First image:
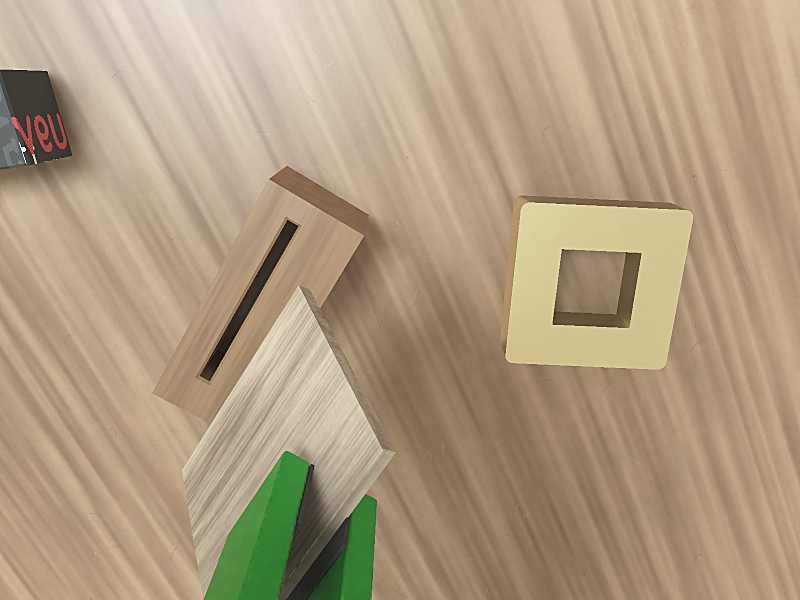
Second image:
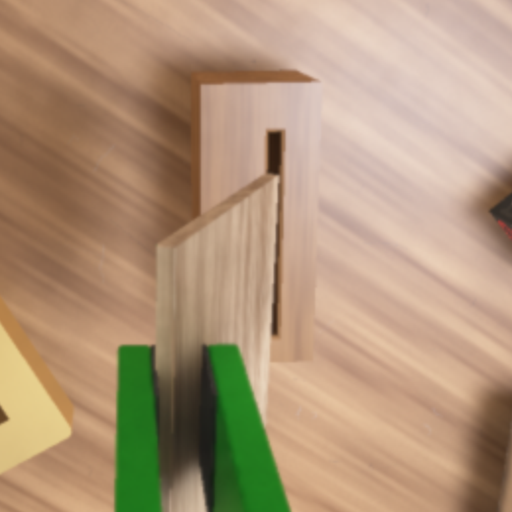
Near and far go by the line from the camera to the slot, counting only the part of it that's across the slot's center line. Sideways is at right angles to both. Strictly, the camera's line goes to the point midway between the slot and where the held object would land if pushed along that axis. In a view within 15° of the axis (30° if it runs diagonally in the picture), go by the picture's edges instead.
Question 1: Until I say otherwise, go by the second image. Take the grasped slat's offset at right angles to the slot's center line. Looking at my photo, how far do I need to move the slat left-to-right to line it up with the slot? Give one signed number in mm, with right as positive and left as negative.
+7.6 mm
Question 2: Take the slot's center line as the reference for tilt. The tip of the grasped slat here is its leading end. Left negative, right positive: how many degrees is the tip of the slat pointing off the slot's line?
23°
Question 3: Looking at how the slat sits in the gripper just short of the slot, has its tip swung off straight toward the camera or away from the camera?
Its tip has swung 14° away from the camera.
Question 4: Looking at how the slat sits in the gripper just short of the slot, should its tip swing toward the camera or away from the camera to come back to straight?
Its tip should swing 14° toward the camera.
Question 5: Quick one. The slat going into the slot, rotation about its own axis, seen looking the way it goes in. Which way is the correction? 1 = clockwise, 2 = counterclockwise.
2
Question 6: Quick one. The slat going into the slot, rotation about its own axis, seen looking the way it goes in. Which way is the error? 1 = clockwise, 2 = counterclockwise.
1
